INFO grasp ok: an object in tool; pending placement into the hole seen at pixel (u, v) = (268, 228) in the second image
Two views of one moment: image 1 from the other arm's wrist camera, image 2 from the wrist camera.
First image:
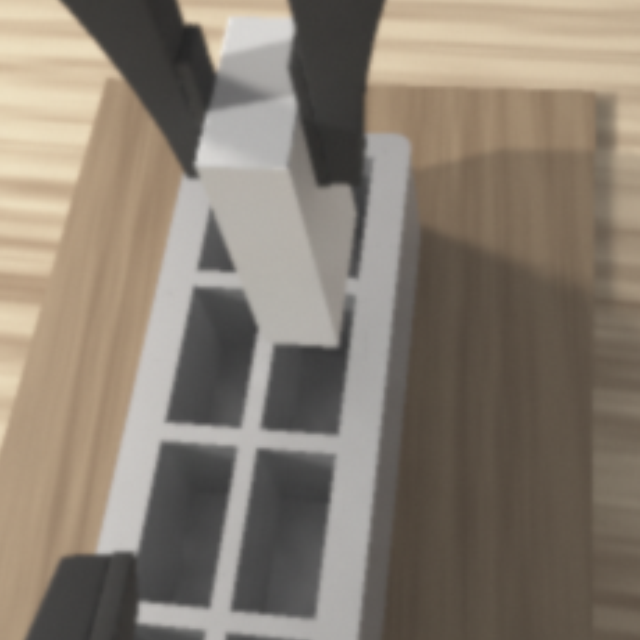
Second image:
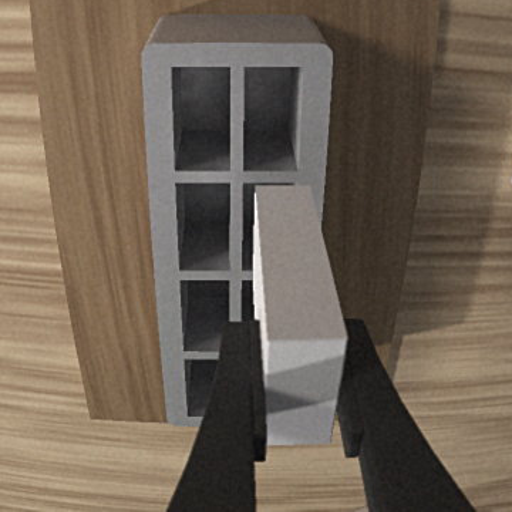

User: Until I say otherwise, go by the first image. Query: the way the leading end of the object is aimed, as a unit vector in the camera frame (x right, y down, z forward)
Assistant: [0.13, 0.56, 0.82]

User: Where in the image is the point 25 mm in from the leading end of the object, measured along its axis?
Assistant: (290, 203)

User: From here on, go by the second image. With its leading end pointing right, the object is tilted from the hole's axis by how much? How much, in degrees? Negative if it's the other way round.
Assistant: 0

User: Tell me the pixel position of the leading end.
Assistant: (280, 233)

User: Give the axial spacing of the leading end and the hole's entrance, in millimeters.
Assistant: 17.0

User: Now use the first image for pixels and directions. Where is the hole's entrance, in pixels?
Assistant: (309, 360)

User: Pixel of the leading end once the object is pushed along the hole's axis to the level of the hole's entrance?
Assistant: (323, 318)

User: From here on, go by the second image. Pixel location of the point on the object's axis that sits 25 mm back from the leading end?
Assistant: (288, 293)

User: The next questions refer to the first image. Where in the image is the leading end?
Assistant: (311, 276)

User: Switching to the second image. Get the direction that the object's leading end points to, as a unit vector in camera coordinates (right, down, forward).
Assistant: [0.00, -0.37, 0.93]

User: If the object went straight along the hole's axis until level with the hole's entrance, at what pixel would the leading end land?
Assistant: (275, 201)

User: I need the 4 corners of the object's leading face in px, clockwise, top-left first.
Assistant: (255, 185), (309, 184), (303, 277), (252, 278)

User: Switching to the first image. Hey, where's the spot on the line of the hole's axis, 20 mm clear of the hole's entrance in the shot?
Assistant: (293, 312)

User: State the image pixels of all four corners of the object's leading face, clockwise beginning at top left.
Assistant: (287, 211), (356, 214), (338, 347), (264, 342)

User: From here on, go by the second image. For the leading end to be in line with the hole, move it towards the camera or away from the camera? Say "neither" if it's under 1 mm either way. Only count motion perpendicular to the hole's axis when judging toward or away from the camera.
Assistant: Away

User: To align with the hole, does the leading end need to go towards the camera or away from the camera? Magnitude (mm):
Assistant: 8.5 mm away

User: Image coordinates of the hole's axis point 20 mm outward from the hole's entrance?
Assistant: (273, 269)

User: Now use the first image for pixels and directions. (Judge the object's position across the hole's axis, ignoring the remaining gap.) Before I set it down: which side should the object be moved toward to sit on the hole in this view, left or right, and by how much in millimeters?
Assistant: Left, 5.0 millimeters
